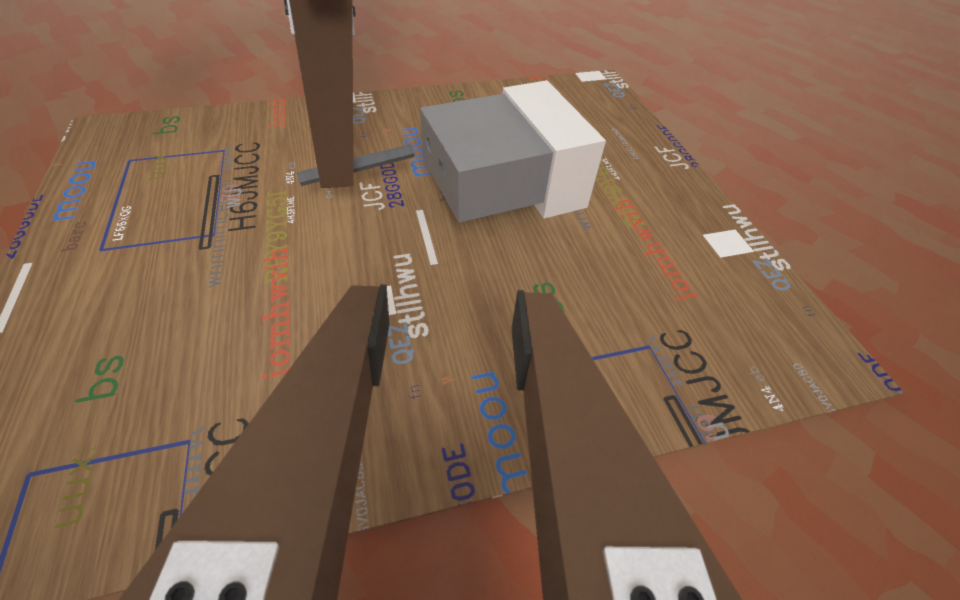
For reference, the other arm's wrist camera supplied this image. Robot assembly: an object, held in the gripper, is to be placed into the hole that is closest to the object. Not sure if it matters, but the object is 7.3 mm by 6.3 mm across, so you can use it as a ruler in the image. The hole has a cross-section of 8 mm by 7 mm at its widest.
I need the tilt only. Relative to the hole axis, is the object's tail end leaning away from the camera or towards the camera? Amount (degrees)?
Towards, 1 degree
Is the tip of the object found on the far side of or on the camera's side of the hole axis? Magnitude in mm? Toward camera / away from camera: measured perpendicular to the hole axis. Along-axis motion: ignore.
Can't tell exactly from this view: probably between 8.0 mm to the camera's side and 2.0 mm to the far side. A closer look or another angle would help.
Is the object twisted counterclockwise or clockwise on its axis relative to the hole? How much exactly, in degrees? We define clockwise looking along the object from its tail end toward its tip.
Unclear from this view: probably between 2 degrees clockwise and 32 degrees counterclockwise. I'd look again from closer, or from another side.
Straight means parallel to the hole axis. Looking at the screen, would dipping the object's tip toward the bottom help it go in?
Yes
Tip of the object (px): (412, 150)
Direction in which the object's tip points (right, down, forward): [0.91, -0.32, 0.27]
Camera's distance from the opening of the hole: 28.5 cm
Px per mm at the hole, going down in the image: 1.9
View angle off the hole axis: 76 degrees
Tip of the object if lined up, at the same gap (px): (411, 147)
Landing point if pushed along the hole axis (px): (429, 147)
